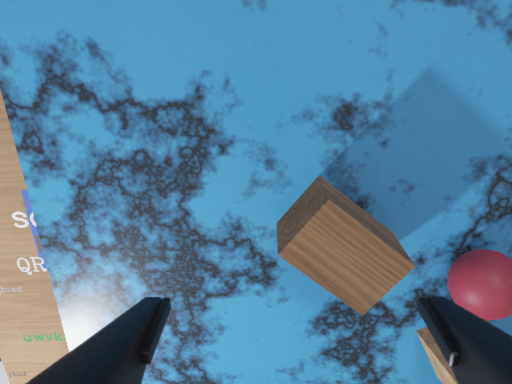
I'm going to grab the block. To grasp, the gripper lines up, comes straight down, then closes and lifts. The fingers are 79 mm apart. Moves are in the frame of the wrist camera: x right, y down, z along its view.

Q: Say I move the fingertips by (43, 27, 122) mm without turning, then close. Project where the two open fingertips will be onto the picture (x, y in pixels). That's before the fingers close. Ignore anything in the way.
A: (280, 290) and (406, 290)

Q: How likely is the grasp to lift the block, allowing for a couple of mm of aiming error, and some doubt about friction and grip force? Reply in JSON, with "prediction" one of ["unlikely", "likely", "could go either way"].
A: {"prediction": "unlikely"}

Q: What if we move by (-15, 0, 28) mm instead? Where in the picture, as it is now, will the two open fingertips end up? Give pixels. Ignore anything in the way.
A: (148, 283) and (350, 282)

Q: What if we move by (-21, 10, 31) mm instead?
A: (135, 304) and (332, 304)

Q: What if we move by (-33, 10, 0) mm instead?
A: (69, 334) and (313, 335)
